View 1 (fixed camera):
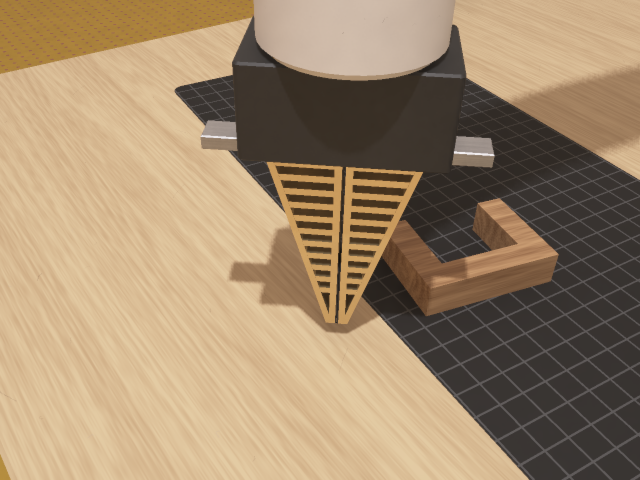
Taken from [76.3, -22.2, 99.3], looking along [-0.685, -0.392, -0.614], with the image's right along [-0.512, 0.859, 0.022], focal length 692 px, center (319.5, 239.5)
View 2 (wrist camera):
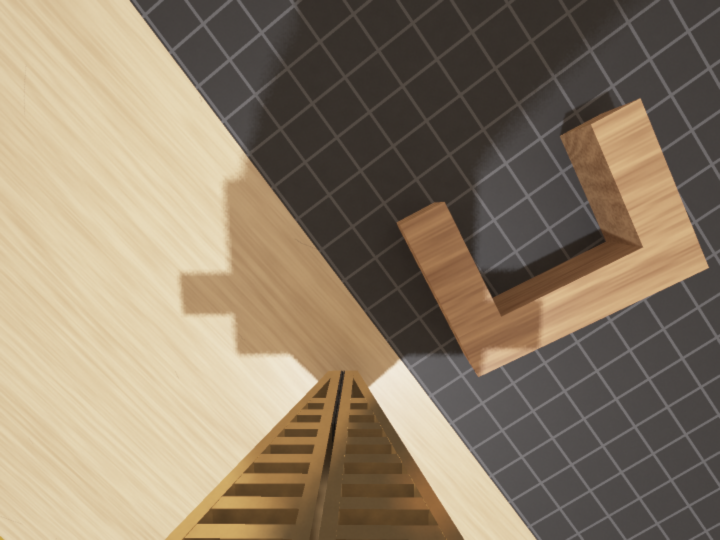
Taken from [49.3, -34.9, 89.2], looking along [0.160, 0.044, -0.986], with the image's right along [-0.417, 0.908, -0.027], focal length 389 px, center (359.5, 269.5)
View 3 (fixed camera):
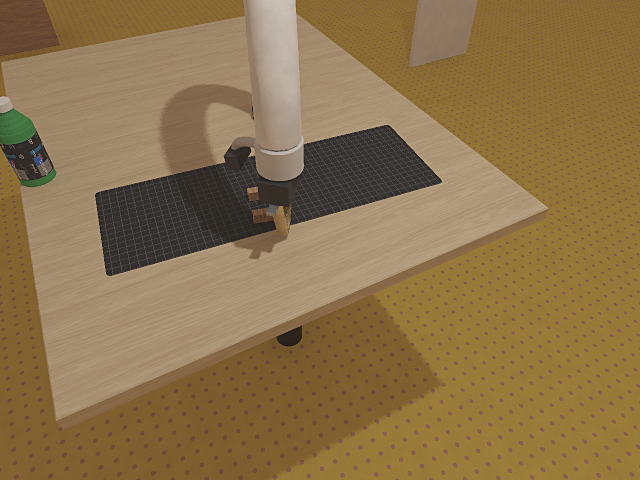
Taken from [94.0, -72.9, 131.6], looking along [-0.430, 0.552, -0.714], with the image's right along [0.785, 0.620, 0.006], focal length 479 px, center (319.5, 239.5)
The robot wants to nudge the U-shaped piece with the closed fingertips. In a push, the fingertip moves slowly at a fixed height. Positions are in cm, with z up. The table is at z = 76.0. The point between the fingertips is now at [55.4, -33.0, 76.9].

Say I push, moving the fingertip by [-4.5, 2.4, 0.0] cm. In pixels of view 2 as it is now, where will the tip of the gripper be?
[467, 306]

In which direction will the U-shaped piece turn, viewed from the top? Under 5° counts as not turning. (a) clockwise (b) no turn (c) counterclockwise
b

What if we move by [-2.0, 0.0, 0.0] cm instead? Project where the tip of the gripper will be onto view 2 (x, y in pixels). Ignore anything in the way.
[368, 342]

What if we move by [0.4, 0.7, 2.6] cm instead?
[353, 461]

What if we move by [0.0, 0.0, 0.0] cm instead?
[343, 393]

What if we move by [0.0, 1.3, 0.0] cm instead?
[379, 409]
